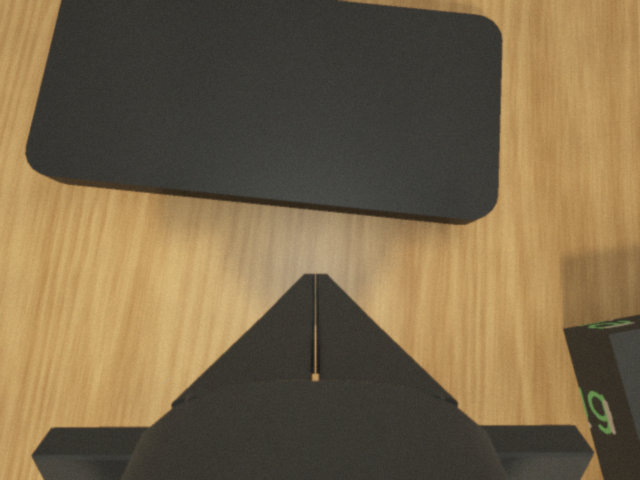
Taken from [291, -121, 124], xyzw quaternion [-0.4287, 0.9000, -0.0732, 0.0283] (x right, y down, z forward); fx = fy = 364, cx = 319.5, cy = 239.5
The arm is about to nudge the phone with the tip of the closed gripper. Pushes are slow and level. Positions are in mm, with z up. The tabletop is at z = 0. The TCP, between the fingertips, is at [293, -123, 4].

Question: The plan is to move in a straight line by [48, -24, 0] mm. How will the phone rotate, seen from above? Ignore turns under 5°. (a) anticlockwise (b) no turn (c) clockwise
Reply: b
